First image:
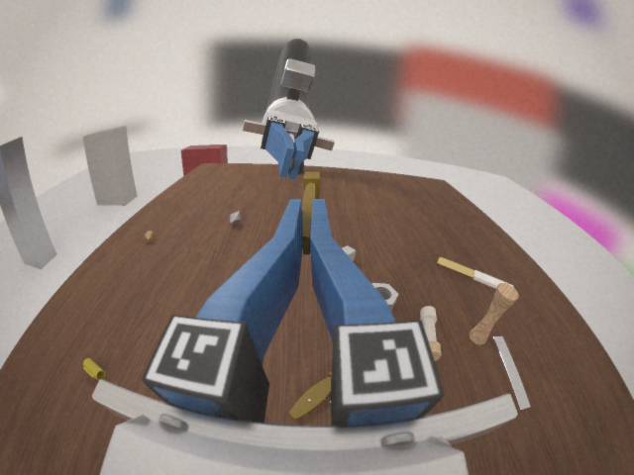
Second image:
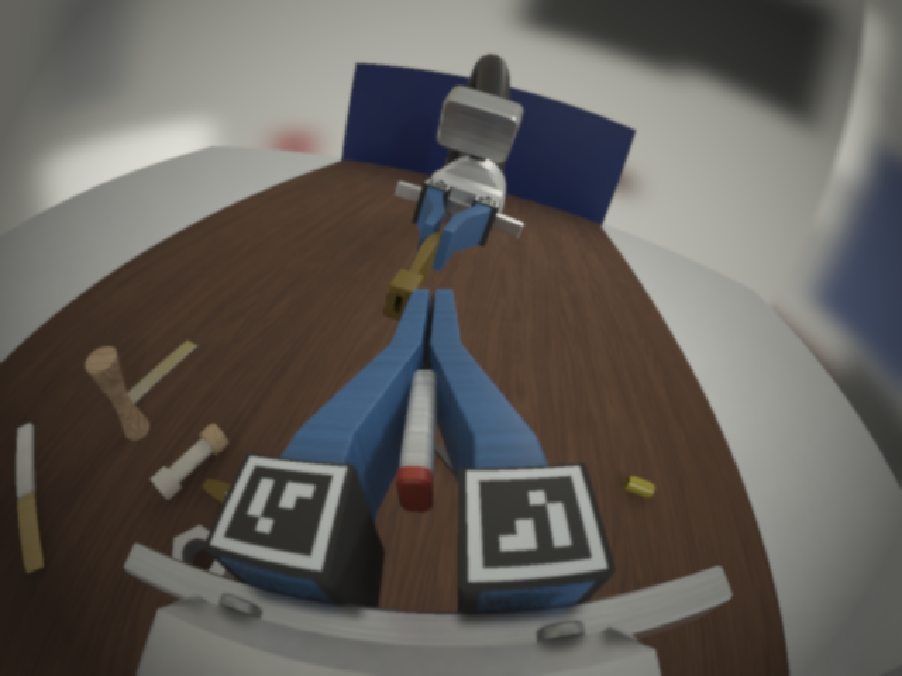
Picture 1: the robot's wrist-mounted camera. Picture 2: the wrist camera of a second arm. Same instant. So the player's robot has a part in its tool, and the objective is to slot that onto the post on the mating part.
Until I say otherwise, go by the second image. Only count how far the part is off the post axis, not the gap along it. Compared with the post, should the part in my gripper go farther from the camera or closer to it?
It should go closer to the camera.

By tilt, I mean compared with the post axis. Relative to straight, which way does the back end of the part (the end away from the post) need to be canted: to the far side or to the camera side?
Far side

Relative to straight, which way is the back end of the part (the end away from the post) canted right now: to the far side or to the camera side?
Camera side

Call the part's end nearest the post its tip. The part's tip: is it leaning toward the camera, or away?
away

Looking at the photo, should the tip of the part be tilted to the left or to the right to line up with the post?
To the right.

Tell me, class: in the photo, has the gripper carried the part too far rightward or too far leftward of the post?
It has carried it too far leftward.

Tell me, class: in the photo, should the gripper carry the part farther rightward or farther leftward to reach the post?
It should carry it farther rightward.
